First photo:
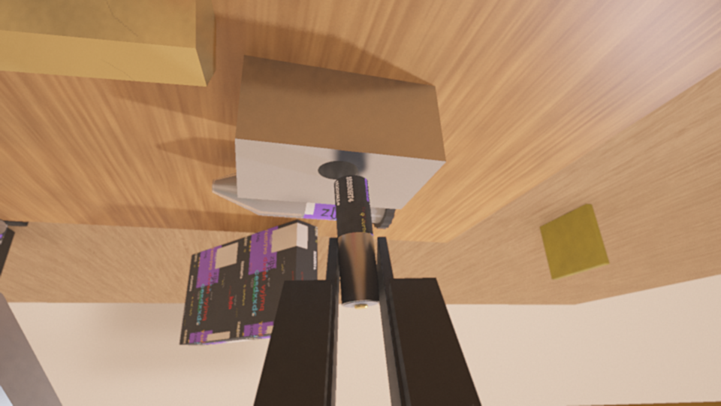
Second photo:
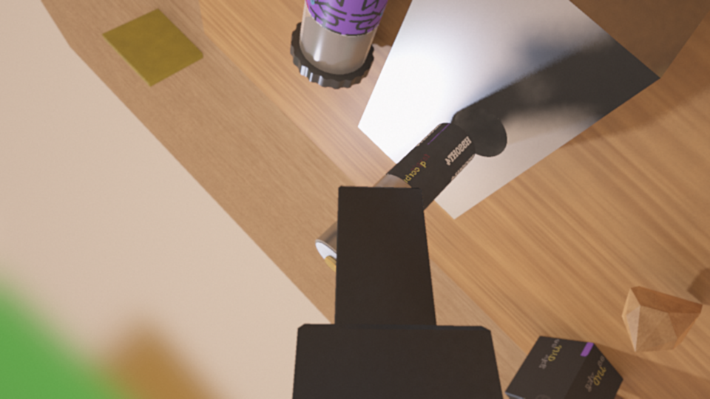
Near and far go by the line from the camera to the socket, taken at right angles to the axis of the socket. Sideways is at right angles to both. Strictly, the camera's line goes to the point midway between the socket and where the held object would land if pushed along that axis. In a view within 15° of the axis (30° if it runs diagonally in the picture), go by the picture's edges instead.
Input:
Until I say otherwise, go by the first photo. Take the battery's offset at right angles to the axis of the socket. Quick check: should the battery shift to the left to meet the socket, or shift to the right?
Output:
It should shift to the left.
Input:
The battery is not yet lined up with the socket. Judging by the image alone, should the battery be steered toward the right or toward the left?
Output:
Toward the left
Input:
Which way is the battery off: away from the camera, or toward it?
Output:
away
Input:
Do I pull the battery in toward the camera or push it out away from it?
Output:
Pull it in toward the camera, 4.6 mm.
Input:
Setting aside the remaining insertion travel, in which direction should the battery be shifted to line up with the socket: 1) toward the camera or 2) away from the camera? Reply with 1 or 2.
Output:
1
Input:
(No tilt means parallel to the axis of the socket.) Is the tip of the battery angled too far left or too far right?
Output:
Too far left
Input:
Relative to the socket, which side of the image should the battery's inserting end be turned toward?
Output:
Right
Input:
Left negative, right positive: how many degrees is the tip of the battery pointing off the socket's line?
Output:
-3°
